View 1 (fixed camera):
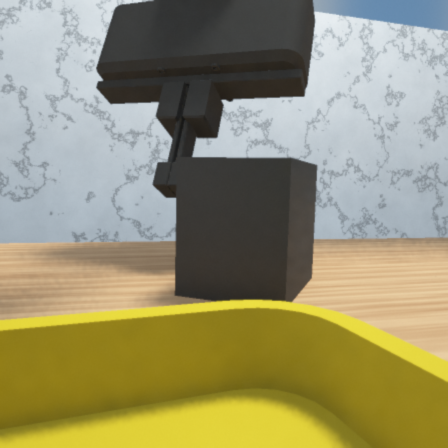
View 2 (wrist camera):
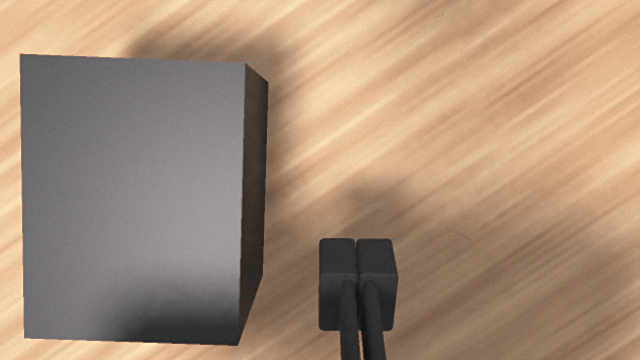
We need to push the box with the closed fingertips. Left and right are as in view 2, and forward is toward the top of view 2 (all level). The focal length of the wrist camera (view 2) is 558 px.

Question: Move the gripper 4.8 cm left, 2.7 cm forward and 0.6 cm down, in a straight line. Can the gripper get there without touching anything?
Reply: No
